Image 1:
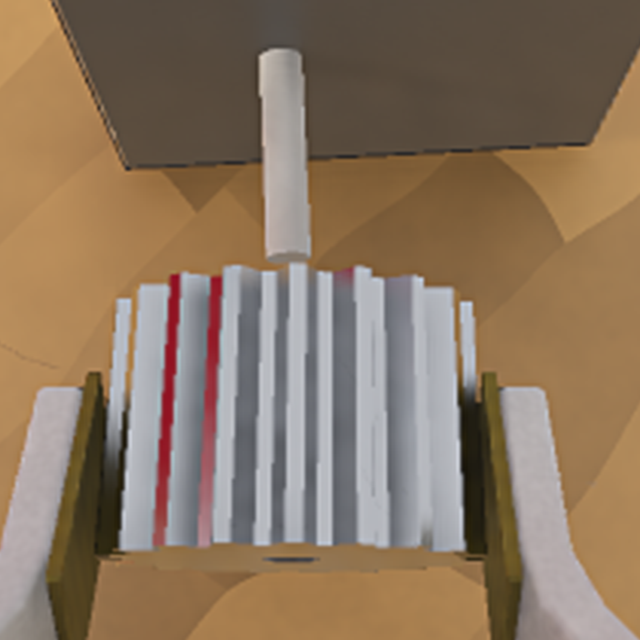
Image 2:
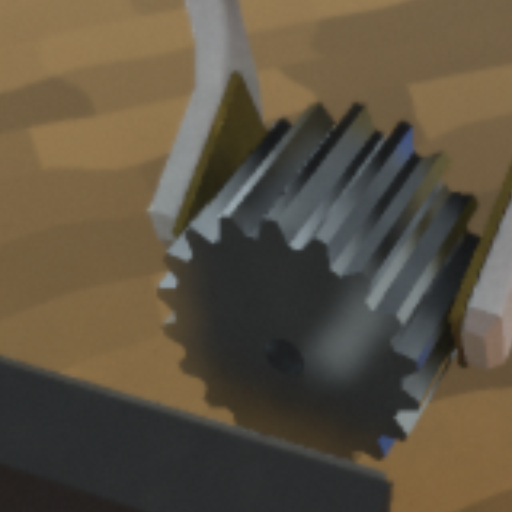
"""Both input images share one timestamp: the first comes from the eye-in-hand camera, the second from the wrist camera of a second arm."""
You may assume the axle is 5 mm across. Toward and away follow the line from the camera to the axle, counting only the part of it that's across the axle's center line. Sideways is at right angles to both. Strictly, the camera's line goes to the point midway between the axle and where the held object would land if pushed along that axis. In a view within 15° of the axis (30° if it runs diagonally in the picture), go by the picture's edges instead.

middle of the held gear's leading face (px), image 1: (295, 313)
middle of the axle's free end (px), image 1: (288, 258)
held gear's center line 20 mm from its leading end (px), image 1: (291, 527)
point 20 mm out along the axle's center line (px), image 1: (296, 448)
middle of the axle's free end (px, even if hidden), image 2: (265, 459)
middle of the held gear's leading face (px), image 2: (284, 357)
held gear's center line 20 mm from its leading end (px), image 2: (352, 258)
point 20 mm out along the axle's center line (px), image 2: (325, 358)
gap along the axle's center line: 8.3 mm
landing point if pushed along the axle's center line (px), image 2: (256, 401)
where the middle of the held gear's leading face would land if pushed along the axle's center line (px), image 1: (292, 233)
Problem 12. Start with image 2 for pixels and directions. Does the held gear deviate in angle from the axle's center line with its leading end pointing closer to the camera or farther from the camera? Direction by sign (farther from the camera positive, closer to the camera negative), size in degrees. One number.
2
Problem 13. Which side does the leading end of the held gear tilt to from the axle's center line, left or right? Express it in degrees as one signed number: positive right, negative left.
-2
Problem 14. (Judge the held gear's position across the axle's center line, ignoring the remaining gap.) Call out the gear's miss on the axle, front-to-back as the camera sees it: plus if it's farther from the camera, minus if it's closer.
-8.3 mm
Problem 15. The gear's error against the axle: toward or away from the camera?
Toward
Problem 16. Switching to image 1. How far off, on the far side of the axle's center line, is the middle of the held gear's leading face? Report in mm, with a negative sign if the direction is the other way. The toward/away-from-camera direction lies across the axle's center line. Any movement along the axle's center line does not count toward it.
-9.5
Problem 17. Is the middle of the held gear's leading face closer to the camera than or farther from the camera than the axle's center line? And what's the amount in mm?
closer, 9.5 mm
